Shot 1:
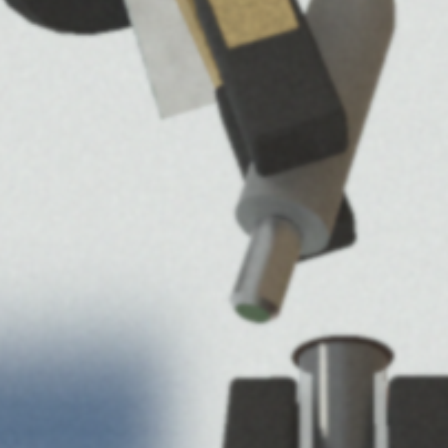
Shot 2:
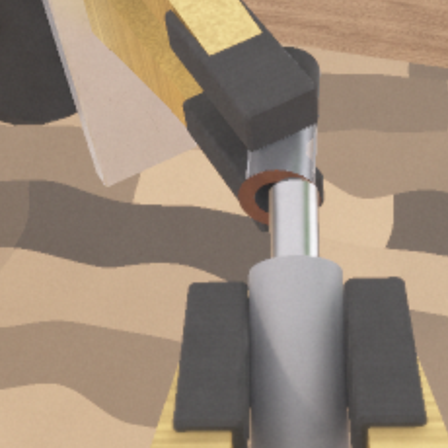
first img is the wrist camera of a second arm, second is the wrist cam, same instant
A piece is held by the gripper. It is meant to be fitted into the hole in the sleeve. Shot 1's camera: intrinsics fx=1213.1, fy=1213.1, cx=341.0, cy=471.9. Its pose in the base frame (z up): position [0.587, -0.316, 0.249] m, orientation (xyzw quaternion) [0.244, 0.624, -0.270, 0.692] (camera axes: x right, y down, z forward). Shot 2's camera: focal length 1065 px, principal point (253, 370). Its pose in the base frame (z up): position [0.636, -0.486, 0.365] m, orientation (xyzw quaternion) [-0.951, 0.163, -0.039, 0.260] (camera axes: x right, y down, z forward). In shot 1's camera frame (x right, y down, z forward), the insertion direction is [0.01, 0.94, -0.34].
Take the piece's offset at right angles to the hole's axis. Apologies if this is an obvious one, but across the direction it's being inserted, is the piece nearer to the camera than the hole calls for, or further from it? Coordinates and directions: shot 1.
further
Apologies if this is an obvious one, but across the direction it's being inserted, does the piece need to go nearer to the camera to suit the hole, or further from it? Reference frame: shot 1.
nearer
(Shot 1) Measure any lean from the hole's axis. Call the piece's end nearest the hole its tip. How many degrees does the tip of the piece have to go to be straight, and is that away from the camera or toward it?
2°, away from the camera
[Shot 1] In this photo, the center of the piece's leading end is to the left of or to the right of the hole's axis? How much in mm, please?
Left, 9.1 mm
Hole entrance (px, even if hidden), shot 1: (342, 357)
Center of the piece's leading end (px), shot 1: (252, 313)
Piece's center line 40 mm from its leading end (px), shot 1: (351, 19)
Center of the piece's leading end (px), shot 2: (293, 185)
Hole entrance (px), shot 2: (279, 198)
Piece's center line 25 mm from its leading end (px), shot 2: (298, 395)
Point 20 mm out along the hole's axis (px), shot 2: (269, 329)
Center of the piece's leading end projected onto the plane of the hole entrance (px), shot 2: (296, 144)
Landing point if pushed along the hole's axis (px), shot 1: (251, 370)
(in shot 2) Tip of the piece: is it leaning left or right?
Left.
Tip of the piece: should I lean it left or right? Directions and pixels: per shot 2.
Right.
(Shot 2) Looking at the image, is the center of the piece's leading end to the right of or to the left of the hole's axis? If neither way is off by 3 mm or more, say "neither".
neither
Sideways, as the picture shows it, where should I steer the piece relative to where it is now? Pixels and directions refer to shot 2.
Further left
